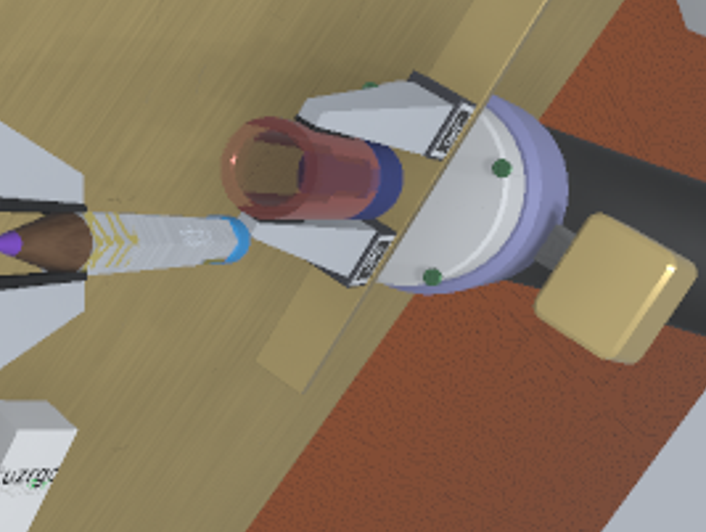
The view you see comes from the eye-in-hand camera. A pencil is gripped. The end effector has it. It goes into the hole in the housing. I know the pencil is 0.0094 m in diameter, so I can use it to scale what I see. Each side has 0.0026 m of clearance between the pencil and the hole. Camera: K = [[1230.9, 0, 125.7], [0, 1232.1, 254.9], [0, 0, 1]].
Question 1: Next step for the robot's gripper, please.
Swing the pencil's rear end 9.0° away from the camera, pivoting on its leading end. Move the pencil 14.3 mm up in the image and 6.5 mm towards the camera. Then slide it straight in.
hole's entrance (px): (267, 168)
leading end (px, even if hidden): (227, 239)
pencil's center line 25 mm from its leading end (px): (196, 240)
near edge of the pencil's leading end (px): (246, 240)
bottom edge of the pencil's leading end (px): (226, 258)
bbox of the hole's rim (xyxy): [233, 131, 303, 205]
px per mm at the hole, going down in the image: 5.1
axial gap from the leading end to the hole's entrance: 3.3 mm
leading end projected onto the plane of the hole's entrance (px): (234, 239)
